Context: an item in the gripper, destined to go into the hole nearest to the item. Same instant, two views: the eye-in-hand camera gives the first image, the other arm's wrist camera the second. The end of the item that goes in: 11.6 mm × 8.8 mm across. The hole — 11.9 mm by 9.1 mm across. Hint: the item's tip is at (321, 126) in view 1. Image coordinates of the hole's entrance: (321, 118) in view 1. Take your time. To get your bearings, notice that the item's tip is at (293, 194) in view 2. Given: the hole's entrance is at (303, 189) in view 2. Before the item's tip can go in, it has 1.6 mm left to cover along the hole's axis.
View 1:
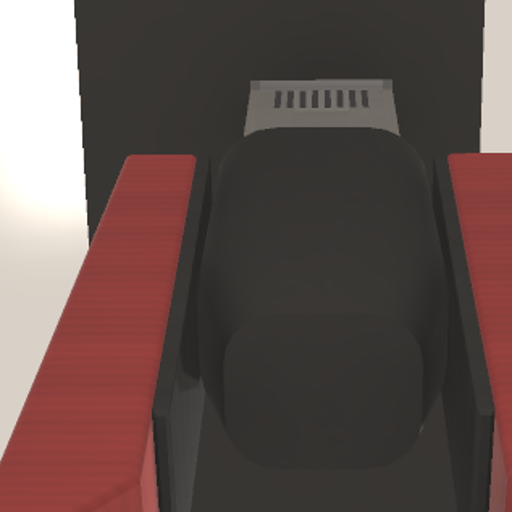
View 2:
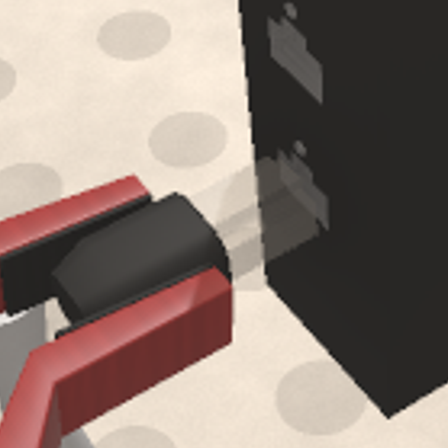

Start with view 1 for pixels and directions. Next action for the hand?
It's lined up and straight, so slide it straight in.
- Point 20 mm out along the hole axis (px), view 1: (322, 233)
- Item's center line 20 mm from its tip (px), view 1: (322, 245)
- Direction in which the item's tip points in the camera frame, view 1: [0.00, -0.26, 0.96]
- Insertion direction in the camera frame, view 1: [0.00, -0.26, 0.96]
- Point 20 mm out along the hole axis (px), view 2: (184, 253)
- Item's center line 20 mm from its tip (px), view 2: (173, 258)
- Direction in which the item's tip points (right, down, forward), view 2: [0.83, -0.47, 0.31]
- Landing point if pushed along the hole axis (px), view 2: (303, 189)
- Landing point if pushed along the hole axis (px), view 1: (321, 118)
